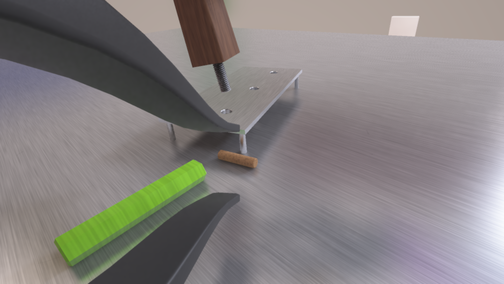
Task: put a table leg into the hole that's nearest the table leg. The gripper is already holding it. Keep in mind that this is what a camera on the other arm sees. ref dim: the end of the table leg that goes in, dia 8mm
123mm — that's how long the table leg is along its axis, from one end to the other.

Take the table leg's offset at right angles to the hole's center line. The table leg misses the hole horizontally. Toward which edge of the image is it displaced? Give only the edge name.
right
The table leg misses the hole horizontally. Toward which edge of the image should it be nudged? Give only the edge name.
left
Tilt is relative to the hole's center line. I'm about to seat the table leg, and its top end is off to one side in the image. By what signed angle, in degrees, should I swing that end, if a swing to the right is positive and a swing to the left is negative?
10°
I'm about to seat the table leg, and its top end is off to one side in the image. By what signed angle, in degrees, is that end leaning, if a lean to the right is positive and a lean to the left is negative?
-10°
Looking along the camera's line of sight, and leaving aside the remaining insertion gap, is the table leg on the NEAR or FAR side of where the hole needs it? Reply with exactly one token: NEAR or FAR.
NEAR
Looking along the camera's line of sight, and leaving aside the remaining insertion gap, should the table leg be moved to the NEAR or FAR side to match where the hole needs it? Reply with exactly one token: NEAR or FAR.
FAR
